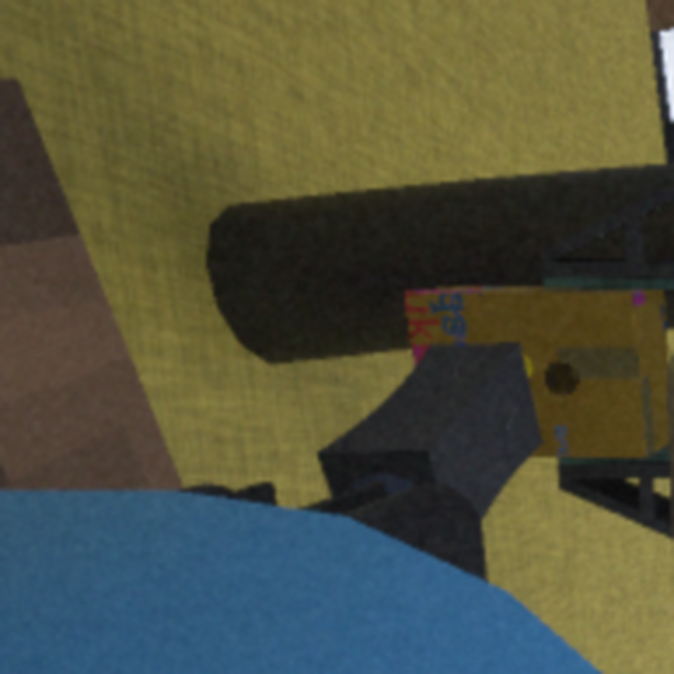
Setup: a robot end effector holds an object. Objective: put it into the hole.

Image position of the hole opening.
(560, 379)

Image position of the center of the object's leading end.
(514, 364)

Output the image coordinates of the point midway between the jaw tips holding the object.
(338, 583)

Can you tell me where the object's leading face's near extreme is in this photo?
(530, 359)

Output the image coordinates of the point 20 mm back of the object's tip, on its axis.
(463, 424)

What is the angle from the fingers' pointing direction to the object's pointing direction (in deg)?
17

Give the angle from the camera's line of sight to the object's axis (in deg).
29

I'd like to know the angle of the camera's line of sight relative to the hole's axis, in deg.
23

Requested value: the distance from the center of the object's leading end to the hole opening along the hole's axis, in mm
16

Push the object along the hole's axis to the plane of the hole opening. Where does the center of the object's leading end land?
(557, 352)
